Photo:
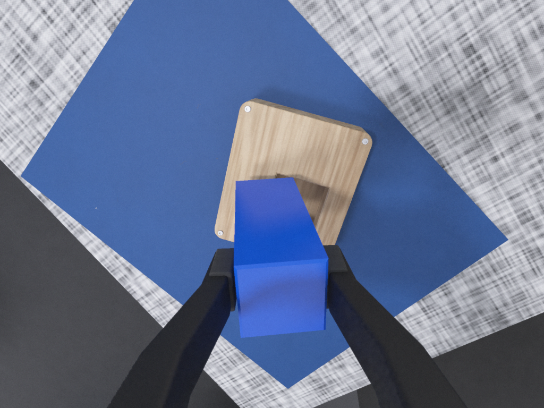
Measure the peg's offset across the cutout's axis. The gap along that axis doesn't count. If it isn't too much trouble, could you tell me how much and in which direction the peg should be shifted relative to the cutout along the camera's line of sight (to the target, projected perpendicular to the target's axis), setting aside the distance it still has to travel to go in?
2.4 mm away from the camera

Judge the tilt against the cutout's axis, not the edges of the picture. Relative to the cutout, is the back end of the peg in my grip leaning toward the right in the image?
Yes

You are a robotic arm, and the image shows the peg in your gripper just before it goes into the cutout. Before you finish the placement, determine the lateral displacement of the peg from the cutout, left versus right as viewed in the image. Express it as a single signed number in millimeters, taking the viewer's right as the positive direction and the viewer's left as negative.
-21.4 mm

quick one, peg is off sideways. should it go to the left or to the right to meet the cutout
to the right

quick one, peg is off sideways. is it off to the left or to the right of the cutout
to the left

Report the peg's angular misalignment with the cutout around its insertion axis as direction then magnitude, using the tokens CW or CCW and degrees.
CCW 16

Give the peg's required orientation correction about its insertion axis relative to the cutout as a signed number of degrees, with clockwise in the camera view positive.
16°
